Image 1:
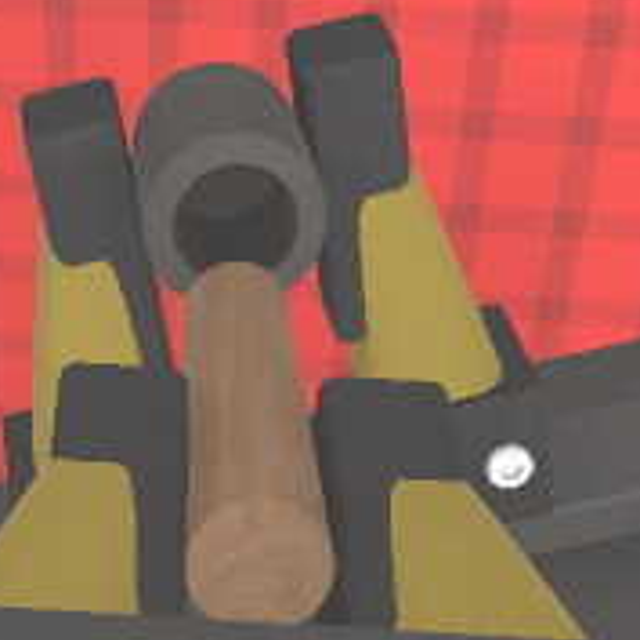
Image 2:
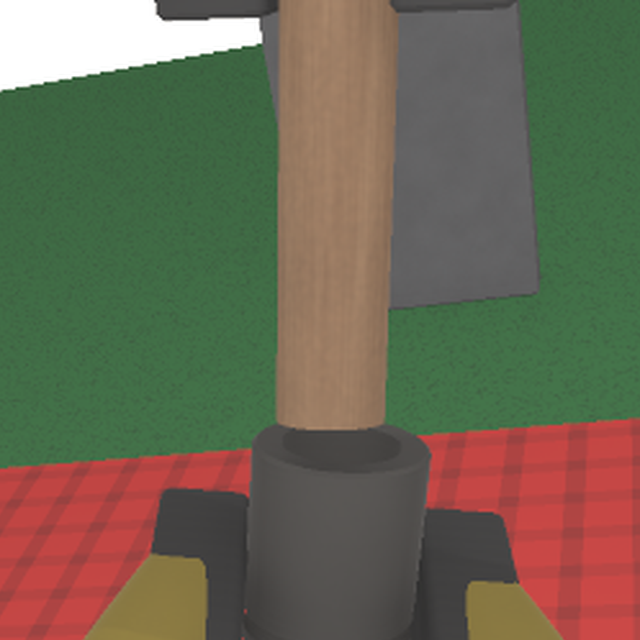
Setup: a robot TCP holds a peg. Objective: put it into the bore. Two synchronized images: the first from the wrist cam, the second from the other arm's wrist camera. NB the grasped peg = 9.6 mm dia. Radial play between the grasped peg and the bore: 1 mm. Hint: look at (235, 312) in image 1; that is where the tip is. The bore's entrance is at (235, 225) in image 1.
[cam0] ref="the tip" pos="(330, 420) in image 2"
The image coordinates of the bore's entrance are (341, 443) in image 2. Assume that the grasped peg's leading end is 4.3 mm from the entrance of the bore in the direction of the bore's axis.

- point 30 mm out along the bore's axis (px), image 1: (273, 365)
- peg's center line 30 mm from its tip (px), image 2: (338, 52)
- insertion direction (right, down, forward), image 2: [-0.03, 0.88, 0.47]
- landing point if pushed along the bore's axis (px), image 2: (326, 466)
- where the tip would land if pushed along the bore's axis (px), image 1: (231, 294)
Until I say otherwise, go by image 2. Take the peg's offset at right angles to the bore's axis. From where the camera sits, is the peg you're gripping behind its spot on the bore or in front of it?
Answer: In front
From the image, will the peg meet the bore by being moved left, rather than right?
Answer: No
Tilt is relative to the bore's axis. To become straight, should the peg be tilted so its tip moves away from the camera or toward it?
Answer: It should be tilted so its tip moves away from the camera.
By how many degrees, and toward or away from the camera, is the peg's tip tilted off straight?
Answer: 8 degrees, toward the camera.
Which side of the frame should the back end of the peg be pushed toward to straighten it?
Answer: Right
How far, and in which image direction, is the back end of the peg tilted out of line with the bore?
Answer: 3° to the left
